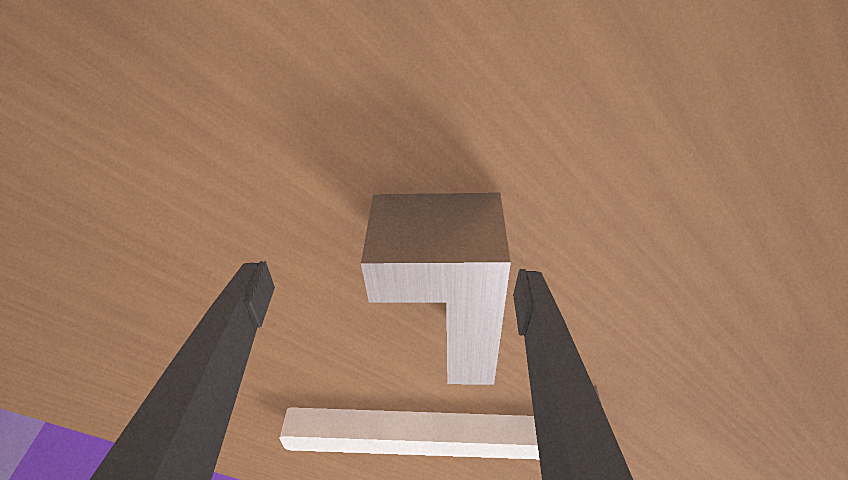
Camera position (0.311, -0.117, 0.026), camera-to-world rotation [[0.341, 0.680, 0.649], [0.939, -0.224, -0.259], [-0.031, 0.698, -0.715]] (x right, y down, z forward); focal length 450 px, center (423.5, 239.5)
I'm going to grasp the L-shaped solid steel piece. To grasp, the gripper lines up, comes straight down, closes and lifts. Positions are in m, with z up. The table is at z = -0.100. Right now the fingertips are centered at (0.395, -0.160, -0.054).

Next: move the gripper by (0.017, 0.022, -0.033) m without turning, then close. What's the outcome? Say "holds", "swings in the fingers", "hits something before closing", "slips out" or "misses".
hits something before closing

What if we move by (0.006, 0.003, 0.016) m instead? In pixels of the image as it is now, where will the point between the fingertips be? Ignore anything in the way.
(409, 339)

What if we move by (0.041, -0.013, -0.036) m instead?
(408, 279)

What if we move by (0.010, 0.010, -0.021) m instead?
(438, 240)

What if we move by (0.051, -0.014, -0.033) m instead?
(415, 301)
